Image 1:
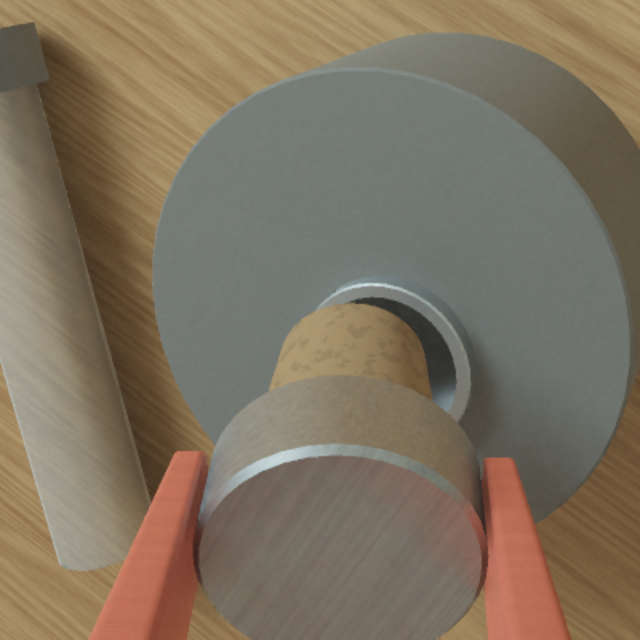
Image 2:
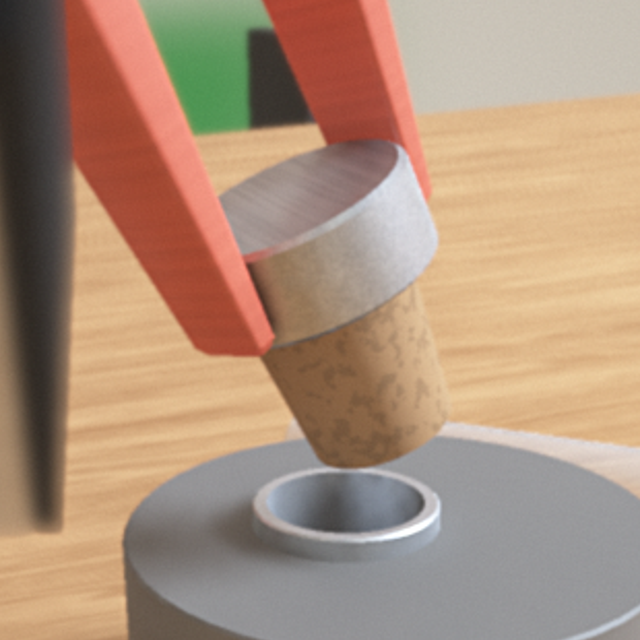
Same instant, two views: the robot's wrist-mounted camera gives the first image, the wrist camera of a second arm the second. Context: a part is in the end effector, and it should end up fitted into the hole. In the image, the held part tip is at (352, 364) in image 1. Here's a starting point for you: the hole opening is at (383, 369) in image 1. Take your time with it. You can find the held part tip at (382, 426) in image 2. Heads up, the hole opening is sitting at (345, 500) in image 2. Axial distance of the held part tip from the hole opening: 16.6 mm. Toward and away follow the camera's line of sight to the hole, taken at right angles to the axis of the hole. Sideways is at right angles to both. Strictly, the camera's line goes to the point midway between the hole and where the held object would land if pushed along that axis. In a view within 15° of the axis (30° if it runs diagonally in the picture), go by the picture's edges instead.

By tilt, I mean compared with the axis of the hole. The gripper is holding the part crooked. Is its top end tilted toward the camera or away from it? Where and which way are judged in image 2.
toward
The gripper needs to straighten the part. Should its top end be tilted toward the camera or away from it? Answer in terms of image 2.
away
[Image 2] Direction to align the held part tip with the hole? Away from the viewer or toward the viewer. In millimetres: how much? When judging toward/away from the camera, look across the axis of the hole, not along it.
Away, 5.4 mm
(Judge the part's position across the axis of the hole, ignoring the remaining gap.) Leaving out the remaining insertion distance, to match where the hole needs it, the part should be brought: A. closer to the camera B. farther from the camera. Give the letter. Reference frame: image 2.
B
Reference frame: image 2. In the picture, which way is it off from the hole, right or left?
right
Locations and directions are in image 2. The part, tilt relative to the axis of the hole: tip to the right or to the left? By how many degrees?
Right, 21 degrees
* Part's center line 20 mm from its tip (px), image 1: (347, 441)
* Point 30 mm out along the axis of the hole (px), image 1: (317, 443)
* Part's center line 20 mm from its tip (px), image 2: (341, 330)
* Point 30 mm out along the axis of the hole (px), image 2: (346, 344)
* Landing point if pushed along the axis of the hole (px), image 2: (380, 513)
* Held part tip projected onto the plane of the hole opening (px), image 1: (386, 329)
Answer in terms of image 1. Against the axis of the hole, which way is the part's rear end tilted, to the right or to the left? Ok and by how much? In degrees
Right, 23 degrees
